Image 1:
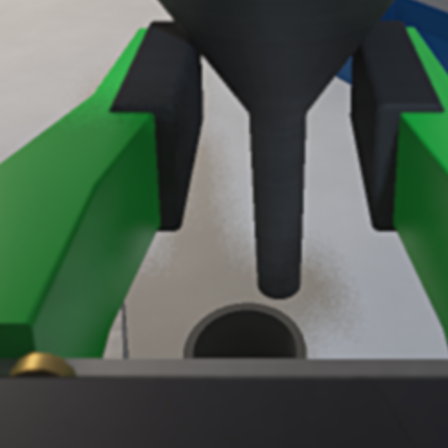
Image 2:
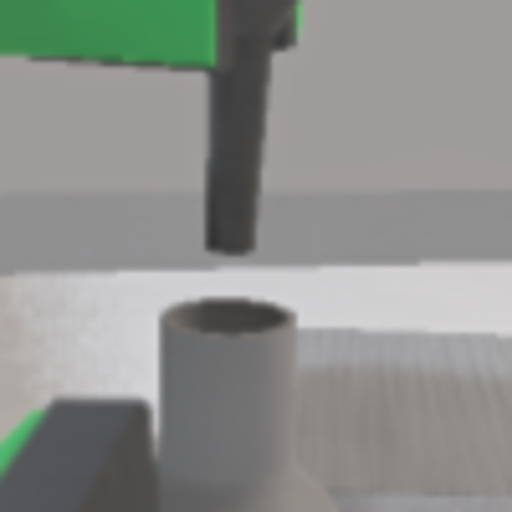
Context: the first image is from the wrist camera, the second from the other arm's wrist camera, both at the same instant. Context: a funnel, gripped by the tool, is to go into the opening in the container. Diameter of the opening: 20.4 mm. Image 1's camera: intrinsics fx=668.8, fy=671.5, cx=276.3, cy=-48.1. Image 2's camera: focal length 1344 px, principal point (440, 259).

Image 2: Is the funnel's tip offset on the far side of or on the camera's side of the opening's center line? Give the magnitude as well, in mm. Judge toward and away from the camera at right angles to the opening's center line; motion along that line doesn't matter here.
Camera's side, 7 mm
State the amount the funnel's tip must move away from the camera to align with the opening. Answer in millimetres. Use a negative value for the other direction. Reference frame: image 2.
7
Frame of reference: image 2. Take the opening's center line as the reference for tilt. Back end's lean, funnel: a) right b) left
a
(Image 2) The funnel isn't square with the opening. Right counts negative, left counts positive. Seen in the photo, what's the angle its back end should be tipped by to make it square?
2°
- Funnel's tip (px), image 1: (279, 283)
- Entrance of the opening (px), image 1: (244, 350)
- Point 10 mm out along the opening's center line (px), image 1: (244, 308)
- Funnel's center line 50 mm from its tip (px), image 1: (277, 39)
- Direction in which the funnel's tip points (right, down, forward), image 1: [0.01, 0.97, 0.24]
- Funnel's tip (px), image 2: (229, 248)
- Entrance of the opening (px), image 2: (229, 316)
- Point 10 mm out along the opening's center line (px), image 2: (230, 261)
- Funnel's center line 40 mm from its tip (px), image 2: (243, 10)
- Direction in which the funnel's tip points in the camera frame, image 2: [-0.10, 0.96, 0.25]
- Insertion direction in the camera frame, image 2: [-0.06, 0.97, 0.25]
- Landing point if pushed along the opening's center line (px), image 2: (227, 328)
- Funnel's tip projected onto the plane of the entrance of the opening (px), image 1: (279, 342)
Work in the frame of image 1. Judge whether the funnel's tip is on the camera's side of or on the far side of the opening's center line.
Far side
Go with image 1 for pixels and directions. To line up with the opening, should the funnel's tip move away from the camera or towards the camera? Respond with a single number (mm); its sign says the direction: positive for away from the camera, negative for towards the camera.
-2
